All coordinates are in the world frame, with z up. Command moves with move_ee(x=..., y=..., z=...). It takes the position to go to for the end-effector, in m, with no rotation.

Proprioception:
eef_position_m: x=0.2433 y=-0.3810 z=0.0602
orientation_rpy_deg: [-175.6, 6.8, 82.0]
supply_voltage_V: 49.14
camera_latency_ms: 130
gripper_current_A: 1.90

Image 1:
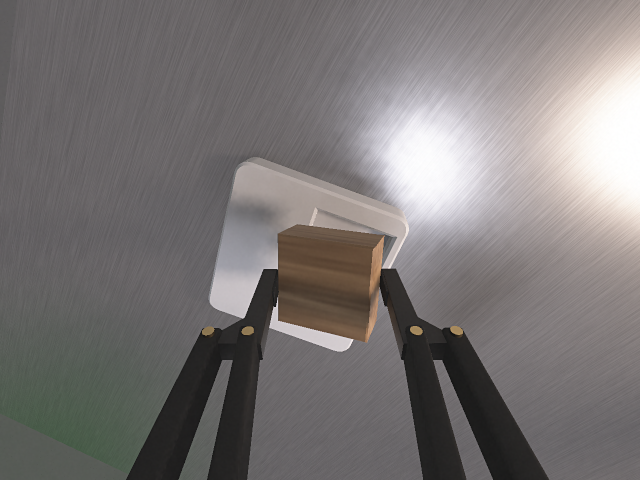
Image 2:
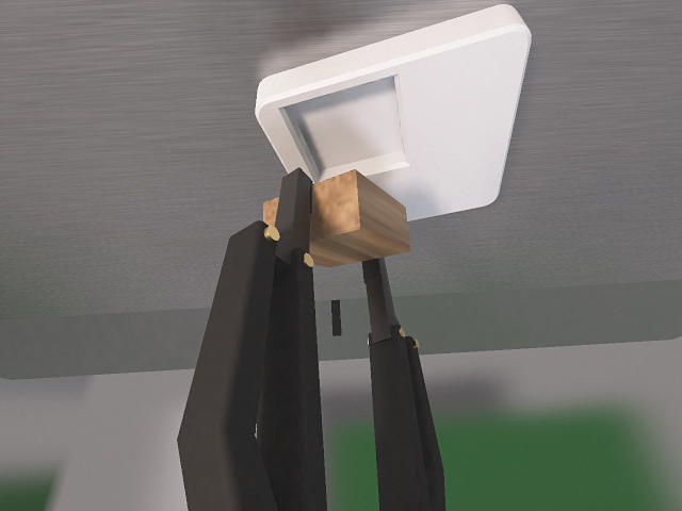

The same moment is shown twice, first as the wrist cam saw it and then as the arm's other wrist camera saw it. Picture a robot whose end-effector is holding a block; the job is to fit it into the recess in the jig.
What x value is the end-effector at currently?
0.2433 m
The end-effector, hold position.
move_ee(x=0.2433, y=-0.3810, z=0.0602)
